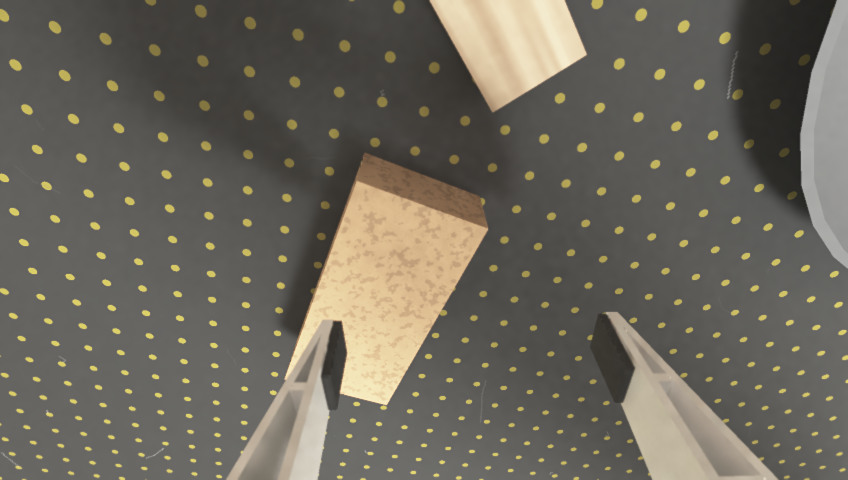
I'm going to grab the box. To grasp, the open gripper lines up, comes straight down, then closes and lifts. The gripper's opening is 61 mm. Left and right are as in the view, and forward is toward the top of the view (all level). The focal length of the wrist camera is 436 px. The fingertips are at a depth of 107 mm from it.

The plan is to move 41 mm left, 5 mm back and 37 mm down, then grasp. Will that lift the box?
No.

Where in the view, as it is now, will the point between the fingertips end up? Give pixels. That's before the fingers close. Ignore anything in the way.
[328, 263]

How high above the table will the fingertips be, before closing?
13 mm

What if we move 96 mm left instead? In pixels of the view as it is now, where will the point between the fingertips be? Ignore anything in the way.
[75, 336]

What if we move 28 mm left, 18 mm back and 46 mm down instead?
[374, 277]

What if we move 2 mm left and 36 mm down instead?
[451, 251]

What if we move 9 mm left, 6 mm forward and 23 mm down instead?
[432, 259]

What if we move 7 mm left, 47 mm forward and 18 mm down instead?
[439, 122]

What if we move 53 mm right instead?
[684, 331]

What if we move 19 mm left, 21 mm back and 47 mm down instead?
[402, 283]
